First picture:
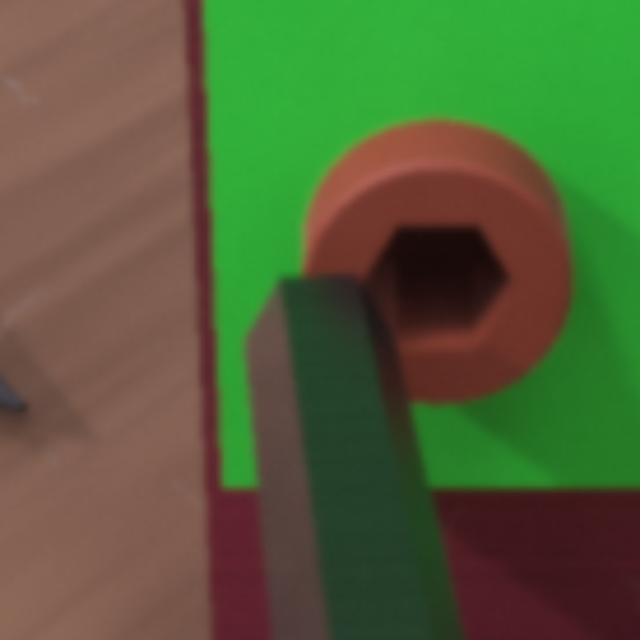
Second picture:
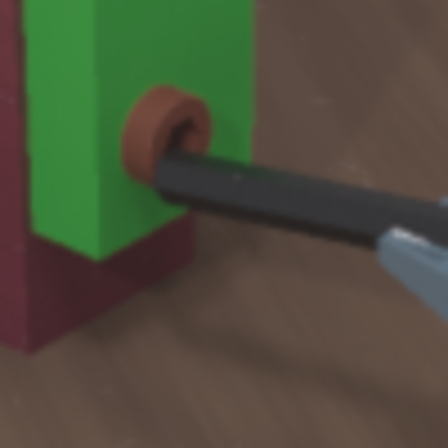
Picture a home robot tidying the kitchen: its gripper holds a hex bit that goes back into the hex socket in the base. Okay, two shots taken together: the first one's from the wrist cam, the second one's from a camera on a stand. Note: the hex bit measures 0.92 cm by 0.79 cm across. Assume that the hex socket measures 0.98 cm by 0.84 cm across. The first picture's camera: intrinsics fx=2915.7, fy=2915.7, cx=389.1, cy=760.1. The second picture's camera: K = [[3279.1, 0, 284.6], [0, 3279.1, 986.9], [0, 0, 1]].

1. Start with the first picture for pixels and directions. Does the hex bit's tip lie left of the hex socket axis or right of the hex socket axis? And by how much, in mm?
Left, 7.2 mm
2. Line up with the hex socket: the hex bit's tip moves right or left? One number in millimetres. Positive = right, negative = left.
7.2
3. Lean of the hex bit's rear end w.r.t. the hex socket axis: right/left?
Right
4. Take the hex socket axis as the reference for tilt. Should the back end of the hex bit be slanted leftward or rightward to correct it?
It should be slanted leftward.
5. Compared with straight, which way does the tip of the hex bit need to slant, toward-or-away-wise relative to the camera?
Toward the camera
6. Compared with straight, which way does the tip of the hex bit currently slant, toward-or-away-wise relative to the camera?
Away from the camera
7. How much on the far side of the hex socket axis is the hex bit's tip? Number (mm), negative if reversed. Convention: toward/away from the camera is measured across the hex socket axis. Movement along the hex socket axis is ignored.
1.6
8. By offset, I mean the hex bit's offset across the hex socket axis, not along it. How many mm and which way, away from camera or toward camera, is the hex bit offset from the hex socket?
1.6 mm away from the camera.
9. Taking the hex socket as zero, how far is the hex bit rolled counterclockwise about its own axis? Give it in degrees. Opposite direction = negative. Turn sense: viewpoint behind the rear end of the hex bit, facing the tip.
0.0
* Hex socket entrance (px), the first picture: (437, 288)
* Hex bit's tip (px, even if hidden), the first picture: (318, 334)
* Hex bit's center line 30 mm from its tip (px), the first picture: (351, 539)
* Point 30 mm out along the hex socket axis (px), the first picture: (444, 549)
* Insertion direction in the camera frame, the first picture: [0.00, -0.59, 0.81]
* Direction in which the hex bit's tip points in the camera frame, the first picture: [-0.08, -0.48, 0.87]
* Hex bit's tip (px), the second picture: (166, 175)
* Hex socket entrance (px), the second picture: (181, 145)
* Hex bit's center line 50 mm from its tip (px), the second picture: (421, 230)
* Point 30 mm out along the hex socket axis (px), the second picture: (322, 203)
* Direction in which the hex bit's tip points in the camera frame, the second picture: [-0.81, -0.29, 0.50]
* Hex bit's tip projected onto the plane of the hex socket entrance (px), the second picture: (152, 169)
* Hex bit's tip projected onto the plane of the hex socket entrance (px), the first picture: (319, 311)
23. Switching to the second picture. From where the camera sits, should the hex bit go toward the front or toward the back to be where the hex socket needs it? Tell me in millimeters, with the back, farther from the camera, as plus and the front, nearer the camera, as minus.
+5.0 mm
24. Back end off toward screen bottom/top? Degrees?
Toward screen top, 8.6°
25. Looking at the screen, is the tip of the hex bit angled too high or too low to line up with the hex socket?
Too low
